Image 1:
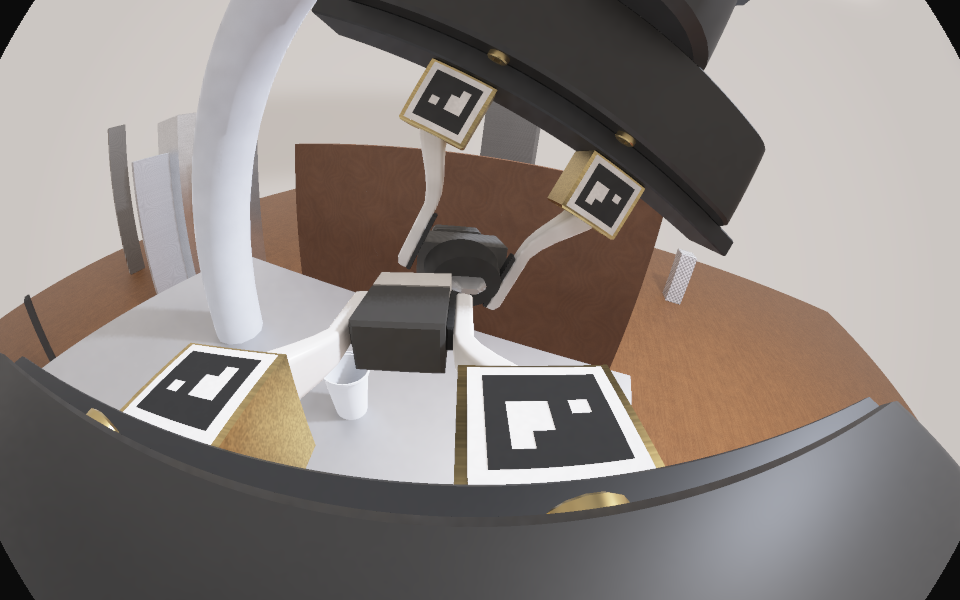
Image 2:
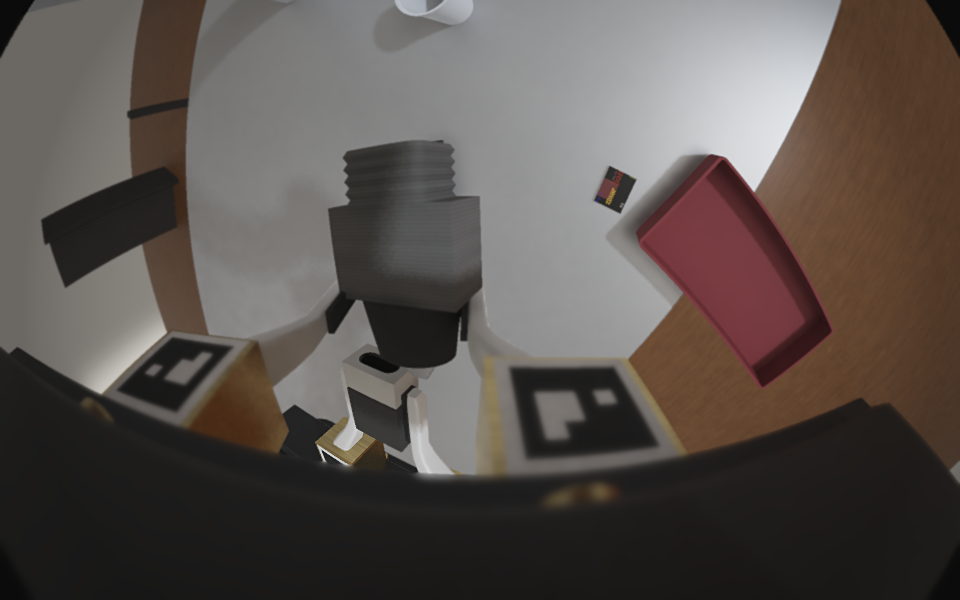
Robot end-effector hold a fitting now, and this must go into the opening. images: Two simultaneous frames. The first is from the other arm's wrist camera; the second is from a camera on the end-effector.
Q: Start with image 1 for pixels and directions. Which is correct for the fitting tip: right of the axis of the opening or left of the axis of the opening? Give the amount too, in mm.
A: right, 12 mm
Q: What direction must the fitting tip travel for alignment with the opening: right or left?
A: left
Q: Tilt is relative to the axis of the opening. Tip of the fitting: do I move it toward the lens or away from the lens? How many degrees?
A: Away from the lens, 2°
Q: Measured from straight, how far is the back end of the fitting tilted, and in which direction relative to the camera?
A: 2°, away from the camera
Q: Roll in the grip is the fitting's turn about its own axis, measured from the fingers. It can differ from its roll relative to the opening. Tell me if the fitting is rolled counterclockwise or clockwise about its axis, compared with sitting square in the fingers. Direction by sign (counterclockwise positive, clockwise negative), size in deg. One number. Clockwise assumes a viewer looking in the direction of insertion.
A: -22
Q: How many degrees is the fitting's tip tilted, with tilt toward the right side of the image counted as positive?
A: 6°
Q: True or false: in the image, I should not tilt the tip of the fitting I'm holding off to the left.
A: False
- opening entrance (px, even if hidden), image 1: (416, 292)
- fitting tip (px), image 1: (469, 291)
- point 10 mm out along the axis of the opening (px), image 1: (422, 277)
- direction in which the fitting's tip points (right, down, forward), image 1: [0.15, 0.38, -0.91]
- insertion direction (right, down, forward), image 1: [0.03, 0.40, -0.92]
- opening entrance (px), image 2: (379, 362)
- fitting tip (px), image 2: (420, 376)
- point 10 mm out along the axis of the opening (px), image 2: (375, 325)
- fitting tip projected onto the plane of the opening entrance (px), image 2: (420, 380)
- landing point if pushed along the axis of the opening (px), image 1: (469, 293)
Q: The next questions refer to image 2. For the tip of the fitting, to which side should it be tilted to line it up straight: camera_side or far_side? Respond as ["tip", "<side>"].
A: ["tip", "far_side"]
